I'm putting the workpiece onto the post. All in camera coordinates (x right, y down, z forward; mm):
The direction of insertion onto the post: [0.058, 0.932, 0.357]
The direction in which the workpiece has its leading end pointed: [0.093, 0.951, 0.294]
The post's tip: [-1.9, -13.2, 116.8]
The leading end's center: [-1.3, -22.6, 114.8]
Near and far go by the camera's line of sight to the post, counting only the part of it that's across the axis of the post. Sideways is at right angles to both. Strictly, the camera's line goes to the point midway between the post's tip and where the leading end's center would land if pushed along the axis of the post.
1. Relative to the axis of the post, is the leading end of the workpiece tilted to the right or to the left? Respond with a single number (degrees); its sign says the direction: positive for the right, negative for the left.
2
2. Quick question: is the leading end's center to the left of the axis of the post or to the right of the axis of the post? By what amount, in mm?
right, 1.2 mm
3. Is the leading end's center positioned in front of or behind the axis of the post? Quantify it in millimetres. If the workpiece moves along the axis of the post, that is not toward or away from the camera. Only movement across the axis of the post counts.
behind, 1.5 mm
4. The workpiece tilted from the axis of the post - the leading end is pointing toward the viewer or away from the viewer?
toward
